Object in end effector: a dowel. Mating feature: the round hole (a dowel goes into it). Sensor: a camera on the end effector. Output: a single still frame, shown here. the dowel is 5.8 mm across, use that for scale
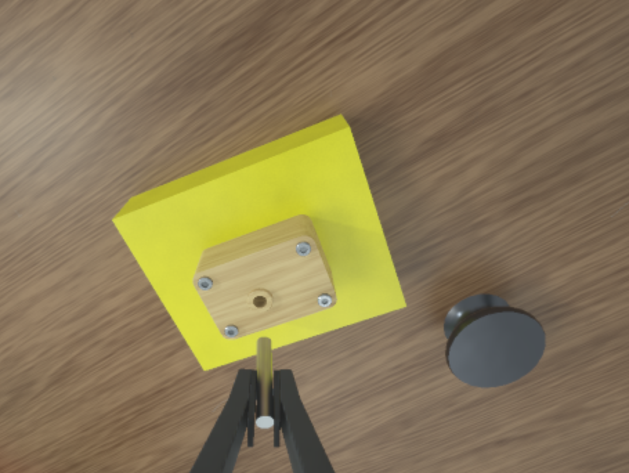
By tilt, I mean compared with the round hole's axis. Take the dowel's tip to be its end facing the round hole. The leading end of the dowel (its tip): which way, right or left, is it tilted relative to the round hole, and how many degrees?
Left, 3°

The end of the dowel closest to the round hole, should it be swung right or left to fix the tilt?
It should be swung right.

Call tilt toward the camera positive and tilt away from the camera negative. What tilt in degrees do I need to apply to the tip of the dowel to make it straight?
-4°

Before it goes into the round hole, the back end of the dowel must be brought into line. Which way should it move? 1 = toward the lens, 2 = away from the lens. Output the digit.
1

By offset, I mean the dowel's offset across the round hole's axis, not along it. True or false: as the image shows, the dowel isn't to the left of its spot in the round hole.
True

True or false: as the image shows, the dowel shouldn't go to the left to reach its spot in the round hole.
False

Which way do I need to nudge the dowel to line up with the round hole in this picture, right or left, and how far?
Left, 2.8 mm
